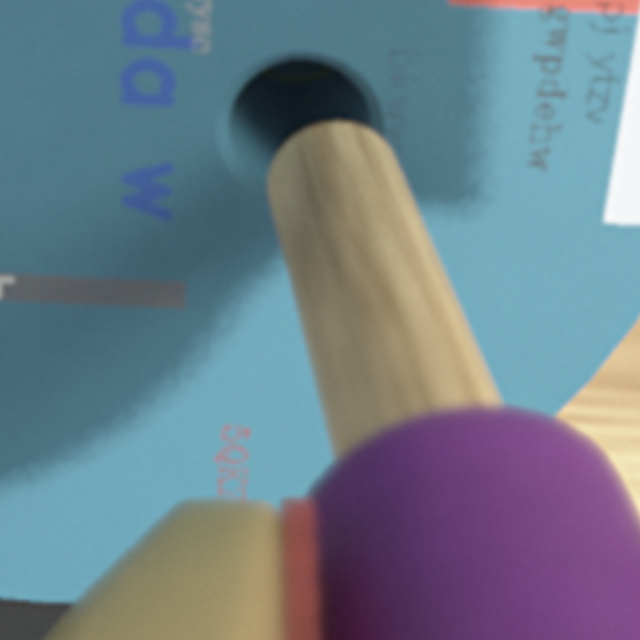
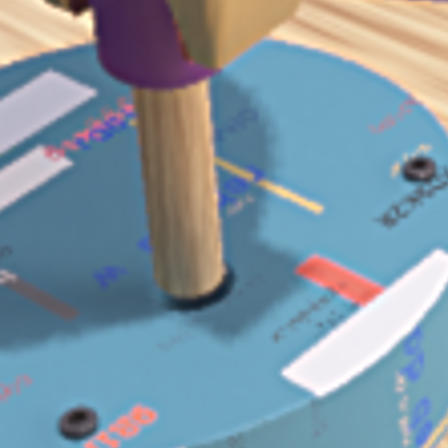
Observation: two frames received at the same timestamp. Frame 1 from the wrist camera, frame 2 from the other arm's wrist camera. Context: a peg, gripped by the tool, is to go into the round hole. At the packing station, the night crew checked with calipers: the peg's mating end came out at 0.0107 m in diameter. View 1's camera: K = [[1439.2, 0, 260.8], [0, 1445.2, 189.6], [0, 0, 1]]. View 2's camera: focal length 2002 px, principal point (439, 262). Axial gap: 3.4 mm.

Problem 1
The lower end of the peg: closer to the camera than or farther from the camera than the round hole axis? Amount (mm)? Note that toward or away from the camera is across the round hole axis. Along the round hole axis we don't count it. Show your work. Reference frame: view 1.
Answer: View 1: leading end at (330, 173), round hole at (300, 130)
View 2: leading end at (189, 280), round hole at (191, 283)
Let g be the gap along the axis, d the offset away from view 1's camera, and s the offset to the right in view 1
s ≈ 2.3 mm
In view 1 it looks 3.6 mm out along the axis: 0.41 g + 0.91 d - 0.02 s = 3.6
In view 2 it looks 0.6 mm out along the axis: 0.79 g - 0.42 d - 0.44 s = 0.6
Solving: g = 3.4 mm, d = 2.5 mm
So: 2.5 mm farther

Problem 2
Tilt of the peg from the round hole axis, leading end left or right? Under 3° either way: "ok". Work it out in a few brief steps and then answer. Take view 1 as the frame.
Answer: Leading end at (330, 173)
50 mm back along its center line: (479, 613)
If it were straight, that would be at (362, 605)
The difference has a component of 117.9 px right
At about 19.5 px/mm, that's 117.9 / 19.5 = 6.0 mm
Its rear end leans asin(6.0 / 50) = 7° that way, so its leading end points left
So: Left

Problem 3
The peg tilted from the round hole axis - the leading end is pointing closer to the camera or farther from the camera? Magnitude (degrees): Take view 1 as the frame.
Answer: 1° closer

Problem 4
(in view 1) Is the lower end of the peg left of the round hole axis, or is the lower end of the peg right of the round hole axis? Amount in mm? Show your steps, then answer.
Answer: Leading end at (330, 173), round hole at (300, 130)
Gap along the axis ≈ 3.4 mm
Pushed straight in, it lands at (328, 156)
Its miss has a component of 27.3 px right
Scale that way ≈ 11.92 px/mm
Offset = 27.3 / 11.92 = 2.3 mm
So: 2.3 mm right
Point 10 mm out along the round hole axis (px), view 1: (301, 184)
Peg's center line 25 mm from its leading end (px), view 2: (176, 157)
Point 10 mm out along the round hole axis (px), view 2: (181, 233)
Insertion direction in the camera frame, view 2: [0.08, 0.78, 0.62]
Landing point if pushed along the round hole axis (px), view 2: (192, 296)

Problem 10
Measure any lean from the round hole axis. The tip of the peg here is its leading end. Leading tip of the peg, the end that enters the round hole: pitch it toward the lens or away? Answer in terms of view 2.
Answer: Toward the lens

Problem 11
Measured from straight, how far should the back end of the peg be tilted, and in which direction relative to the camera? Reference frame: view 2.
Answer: 6°, away from the camera
